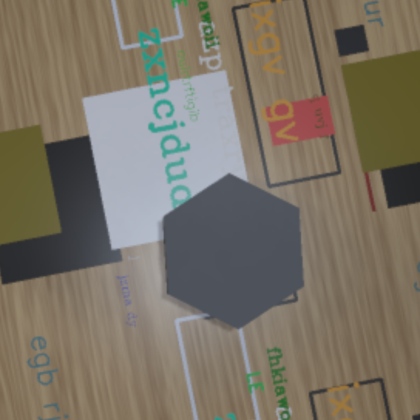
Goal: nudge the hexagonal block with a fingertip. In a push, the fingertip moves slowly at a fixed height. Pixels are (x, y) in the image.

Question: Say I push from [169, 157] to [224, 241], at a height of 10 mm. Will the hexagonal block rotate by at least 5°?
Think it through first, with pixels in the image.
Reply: In the image, it goes mostly down.
The center of mass is at [231, 252].
The push's line passes through the center of mass.
Pushing down, through the center of mass, slides it with almost no turn.
Answer: No.
